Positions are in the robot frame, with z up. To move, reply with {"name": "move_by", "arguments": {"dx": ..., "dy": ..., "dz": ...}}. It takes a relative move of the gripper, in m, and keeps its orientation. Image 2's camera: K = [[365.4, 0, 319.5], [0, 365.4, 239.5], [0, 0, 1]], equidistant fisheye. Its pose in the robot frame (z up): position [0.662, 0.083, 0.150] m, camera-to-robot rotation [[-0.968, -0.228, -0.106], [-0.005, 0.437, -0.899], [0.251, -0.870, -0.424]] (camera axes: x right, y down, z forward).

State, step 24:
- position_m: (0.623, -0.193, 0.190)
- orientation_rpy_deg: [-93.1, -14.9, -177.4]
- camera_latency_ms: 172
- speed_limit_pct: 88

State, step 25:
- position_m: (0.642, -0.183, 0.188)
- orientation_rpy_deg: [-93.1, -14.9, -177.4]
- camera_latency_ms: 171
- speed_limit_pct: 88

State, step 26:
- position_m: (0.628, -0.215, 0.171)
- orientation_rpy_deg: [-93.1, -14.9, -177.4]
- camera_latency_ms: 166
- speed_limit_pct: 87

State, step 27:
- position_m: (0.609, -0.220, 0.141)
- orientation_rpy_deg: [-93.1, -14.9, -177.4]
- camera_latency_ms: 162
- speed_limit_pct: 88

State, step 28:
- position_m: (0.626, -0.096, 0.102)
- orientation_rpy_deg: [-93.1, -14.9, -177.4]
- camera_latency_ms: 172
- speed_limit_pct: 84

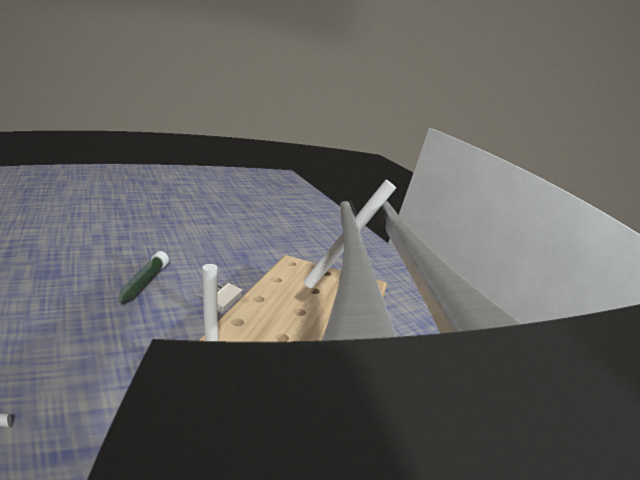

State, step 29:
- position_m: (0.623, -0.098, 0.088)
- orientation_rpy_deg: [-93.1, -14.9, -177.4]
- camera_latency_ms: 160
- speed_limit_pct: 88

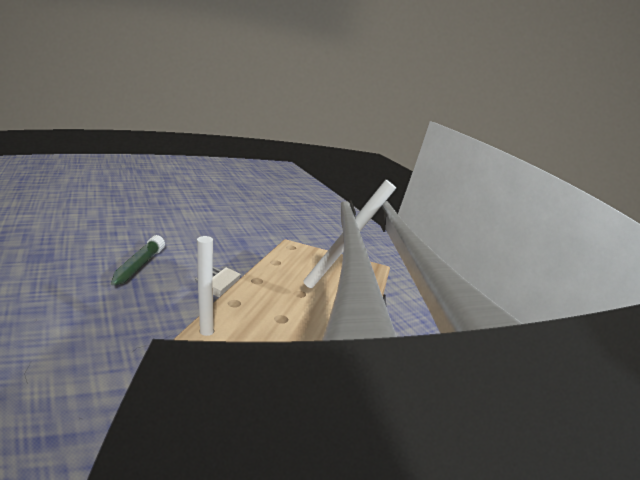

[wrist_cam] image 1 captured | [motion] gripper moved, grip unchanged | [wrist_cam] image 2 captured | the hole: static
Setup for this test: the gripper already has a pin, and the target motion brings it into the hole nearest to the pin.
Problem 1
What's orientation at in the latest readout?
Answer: [-93.1, -14.9, -177.4]
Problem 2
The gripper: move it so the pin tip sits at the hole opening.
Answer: {"name": "move_by", "arguments": {"dx": 0.003, "dy": -0.002, "dz": -0.010}}
